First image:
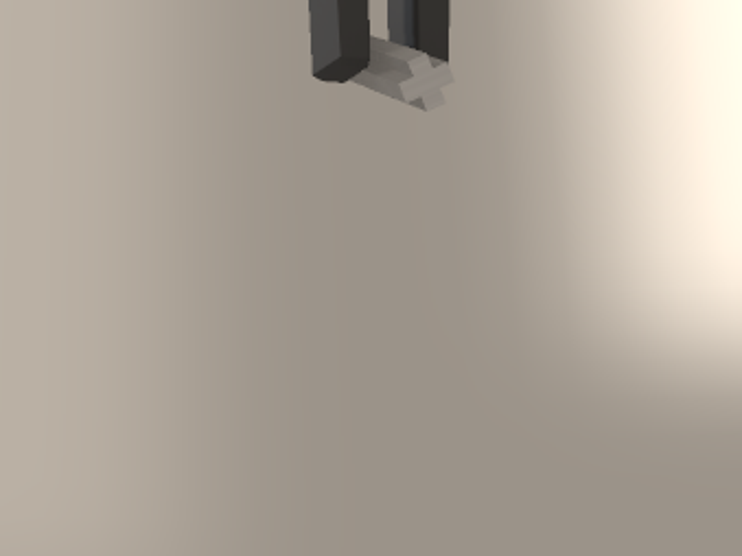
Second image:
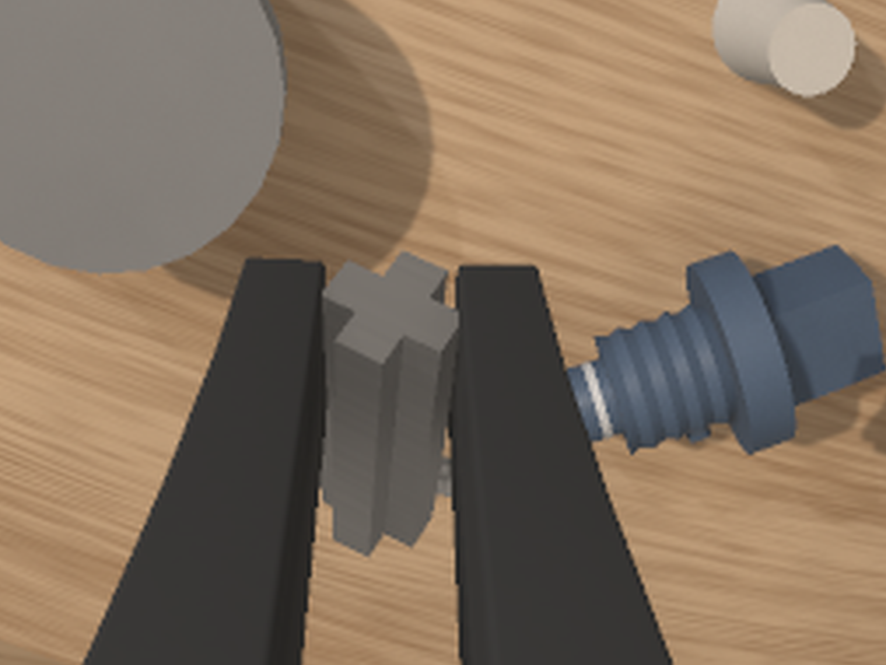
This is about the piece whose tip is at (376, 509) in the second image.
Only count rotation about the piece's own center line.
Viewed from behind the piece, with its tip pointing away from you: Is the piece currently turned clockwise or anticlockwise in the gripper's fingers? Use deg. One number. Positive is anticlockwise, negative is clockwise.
-28
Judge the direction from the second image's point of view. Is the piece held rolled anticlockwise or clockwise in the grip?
clockwise
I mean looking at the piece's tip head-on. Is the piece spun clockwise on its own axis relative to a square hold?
no
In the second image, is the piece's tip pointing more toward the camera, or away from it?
away
